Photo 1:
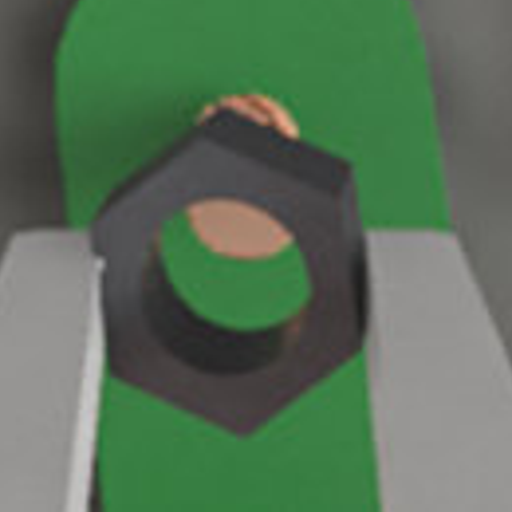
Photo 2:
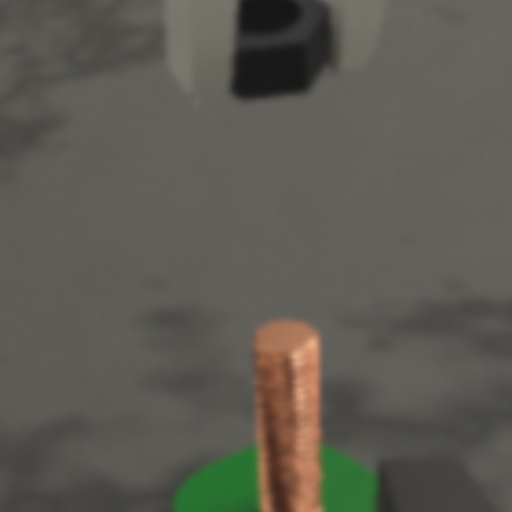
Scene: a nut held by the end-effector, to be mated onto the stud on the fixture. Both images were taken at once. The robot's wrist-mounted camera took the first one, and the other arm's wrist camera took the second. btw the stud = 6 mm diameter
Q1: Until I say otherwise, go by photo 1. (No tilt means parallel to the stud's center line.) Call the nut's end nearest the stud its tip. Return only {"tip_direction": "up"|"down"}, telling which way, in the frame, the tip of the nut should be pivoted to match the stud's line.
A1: {"tip_direction": "down"}
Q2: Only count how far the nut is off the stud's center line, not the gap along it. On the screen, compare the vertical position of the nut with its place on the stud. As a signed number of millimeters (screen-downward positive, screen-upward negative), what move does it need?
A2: +1.2 mm
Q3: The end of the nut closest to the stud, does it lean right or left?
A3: It leans right.
